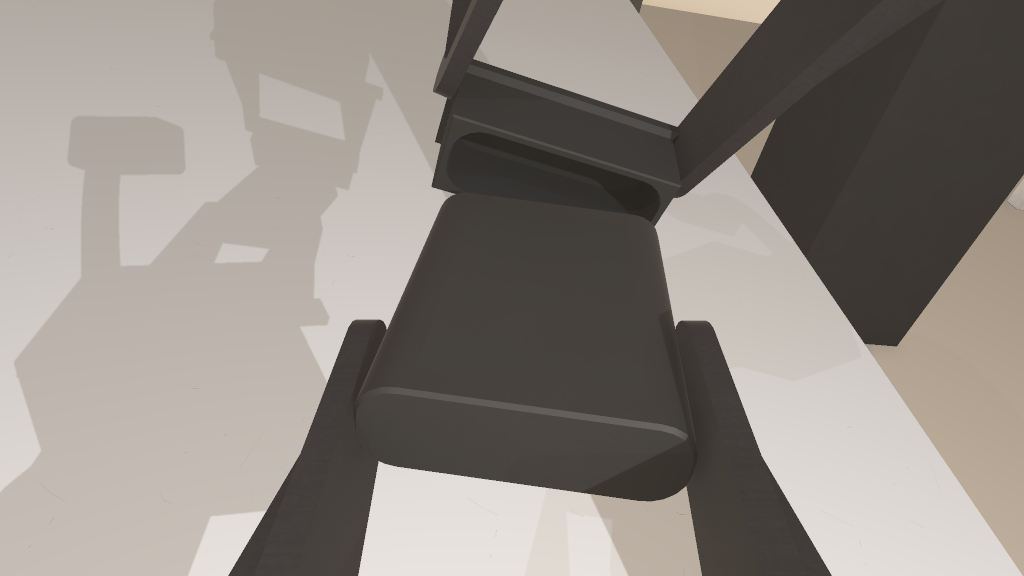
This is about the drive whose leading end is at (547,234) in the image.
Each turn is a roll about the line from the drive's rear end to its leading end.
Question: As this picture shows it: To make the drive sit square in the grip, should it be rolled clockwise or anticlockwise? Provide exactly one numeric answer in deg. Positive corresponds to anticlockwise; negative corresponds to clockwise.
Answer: 6.3
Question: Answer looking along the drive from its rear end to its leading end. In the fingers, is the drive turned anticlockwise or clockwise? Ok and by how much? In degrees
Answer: clockwise, 6.3°
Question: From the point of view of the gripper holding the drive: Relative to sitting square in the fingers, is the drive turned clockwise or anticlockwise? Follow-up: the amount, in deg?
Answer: clockwise, 6.3°
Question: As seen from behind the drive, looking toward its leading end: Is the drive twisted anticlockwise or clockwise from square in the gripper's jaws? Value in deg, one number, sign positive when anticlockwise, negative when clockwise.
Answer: -6.3
